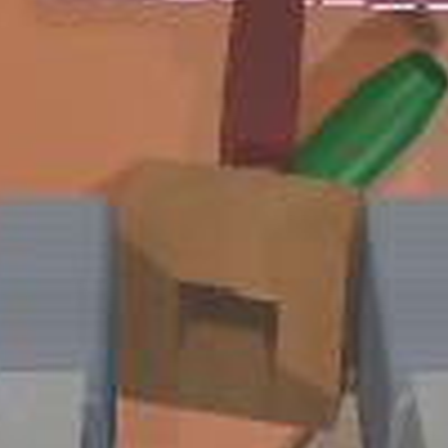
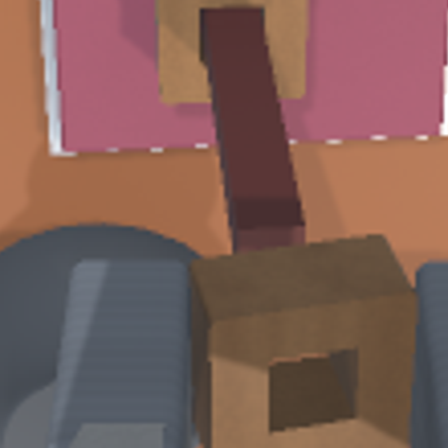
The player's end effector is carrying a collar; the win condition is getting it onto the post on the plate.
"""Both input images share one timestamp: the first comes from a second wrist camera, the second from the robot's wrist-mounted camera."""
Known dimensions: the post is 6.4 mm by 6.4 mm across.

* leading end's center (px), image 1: (250, 259)
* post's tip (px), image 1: (258, 136)
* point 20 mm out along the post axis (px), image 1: (244, 283)
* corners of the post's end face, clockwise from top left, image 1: (220, 102), (298, 106), (295, 169), (219, 166)
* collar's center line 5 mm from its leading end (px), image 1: (237, 297)
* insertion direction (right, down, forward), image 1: [0.09, -0.53, 0.84]
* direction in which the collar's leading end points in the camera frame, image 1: [0.23, -0.52, 0.82]
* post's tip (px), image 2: (271, 256)
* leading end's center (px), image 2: (286, 326)
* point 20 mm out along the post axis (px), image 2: (295, 395)
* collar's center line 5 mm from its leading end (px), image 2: (301, 362)
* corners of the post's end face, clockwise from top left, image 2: (237, 229), (305, 226), (304, 282), (237, 286)
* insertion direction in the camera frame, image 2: [-0.09, -0.54, 0.84]
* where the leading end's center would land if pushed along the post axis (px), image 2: (270, 235)
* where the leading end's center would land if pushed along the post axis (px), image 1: (259, 160)
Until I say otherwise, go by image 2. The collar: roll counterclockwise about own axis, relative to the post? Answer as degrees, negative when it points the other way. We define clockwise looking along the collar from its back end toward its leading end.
0
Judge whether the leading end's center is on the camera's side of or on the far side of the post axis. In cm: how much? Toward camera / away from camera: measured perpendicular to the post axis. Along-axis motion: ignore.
camera's side, 0.2 cm
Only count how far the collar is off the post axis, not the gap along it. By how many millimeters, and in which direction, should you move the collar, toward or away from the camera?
2 mm away from the camera
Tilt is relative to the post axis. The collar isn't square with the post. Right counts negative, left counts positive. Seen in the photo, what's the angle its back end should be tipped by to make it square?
8°
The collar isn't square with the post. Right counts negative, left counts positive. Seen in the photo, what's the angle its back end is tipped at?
-8°
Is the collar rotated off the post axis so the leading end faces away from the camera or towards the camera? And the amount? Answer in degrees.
towards, 2°
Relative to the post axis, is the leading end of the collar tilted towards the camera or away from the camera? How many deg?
towards, 2°
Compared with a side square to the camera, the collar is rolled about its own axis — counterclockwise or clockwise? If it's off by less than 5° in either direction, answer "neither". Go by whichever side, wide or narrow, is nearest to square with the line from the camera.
clockwise
